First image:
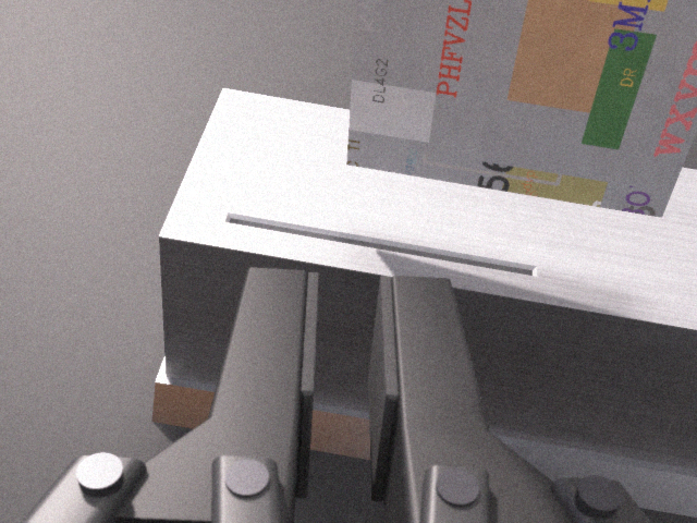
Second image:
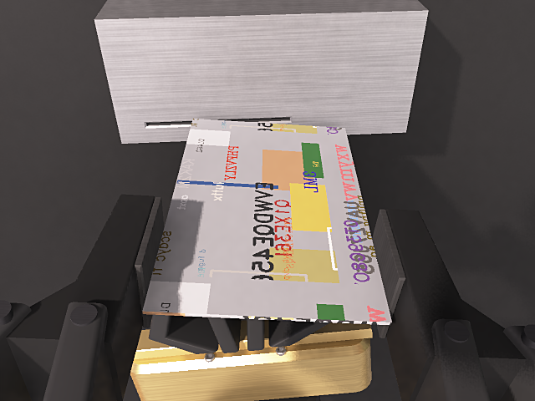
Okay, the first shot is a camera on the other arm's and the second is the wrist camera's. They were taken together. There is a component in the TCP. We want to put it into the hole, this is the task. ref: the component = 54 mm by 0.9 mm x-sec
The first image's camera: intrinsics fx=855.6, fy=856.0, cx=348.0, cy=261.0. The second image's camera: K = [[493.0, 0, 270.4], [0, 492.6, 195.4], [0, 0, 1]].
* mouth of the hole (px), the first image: (381, 244)
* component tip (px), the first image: (501, 189)
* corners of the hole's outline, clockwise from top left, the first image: (235, 216), (528, 267), (528, 272), (233, 221)
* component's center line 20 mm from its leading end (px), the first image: (523, 89)
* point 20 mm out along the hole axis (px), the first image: (399, 153)
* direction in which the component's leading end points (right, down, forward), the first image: [-0.05, 0.72, 0.69]
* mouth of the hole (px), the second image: (218, 122)
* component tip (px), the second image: (269, 124)
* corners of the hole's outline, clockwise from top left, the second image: (148, 123), (288, 118), (288, 121), (149, 126)
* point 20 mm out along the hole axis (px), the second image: (217, 150)
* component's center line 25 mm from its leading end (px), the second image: (269, 163)
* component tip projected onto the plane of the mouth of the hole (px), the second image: (267, 108)
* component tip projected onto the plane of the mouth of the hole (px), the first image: (484, 242)
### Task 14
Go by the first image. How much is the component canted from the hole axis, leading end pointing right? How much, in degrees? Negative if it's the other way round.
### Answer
4
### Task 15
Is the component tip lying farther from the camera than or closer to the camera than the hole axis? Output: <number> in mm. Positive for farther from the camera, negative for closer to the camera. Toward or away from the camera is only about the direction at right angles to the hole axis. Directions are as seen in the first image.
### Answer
7.4
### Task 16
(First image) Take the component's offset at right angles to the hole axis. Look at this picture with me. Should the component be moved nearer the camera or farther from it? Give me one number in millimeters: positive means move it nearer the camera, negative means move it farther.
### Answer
+7.4 mm
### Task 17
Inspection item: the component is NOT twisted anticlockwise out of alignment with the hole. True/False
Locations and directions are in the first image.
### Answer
True
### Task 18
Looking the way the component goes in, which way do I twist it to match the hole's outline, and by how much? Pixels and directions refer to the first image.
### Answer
Counterclockwise, 4°
